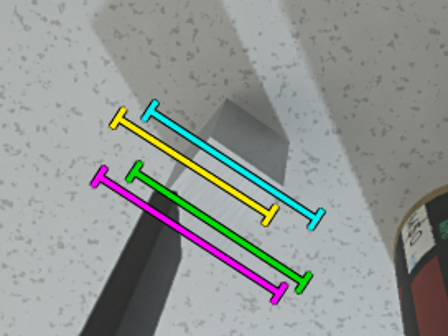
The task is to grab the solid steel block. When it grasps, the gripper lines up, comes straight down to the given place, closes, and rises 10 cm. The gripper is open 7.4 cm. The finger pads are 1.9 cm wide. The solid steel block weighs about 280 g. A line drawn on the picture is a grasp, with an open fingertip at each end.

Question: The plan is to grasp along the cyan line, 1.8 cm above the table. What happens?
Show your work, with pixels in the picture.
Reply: Open fingertips: [150, 110] and [316, 219]
Way in: clear.
The fingers overlap it by 1.5 cm from their tips.
Width at the pads: 3.0 cm
Once gripped, the pads press on it head-on.
Weight: about 280 g
Center of mass: [225, 174], 0.6 cm horizontally from the middle of where it's gripped
The pads can hold that.
Answer: It's held firmly, and lifts cleanly.
